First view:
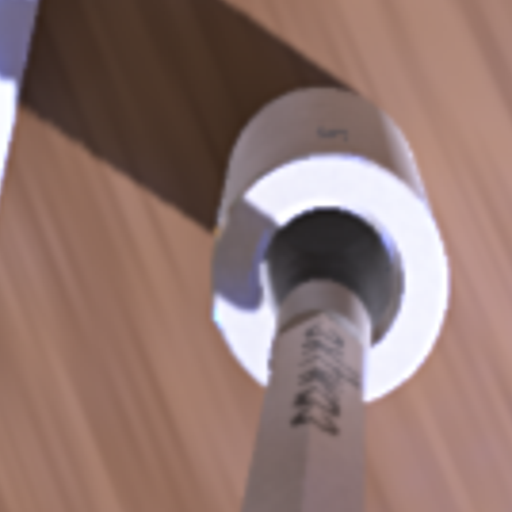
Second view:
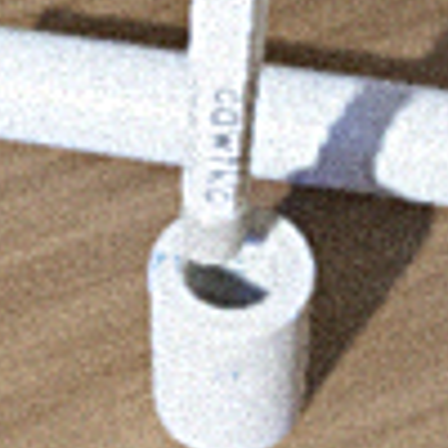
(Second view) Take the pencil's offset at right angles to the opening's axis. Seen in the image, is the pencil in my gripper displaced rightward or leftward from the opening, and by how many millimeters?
Leftward, 3 mm
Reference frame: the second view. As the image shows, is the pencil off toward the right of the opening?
No
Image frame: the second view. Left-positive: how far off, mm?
3 mm
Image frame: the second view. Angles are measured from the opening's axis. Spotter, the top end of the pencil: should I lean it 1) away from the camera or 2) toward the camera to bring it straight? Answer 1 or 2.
2
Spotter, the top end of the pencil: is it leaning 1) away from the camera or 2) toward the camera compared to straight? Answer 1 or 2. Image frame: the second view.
1
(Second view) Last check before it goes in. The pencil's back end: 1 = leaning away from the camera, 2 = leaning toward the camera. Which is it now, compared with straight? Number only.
1
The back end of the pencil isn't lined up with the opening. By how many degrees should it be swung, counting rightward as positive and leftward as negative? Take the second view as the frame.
-2°
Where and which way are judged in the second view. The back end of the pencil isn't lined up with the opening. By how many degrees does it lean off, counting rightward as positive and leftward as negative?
+2°
